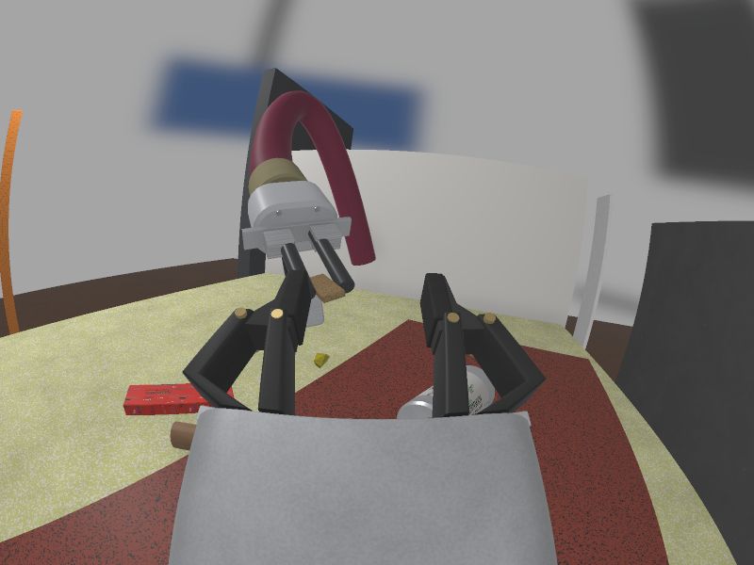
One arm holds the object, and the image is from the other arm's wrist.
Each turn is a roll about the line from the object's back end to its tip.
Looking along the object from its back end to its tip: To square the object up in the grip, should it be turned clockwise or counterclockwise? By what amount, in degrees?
counterclockwise, 7°

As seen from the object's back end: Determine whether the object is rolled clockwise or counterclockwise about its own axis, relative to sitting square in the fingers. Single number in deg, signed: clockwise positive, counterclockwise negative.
7

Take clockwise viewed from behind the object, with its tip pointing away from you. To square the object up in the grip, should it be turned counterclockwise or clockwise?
counterclockwise
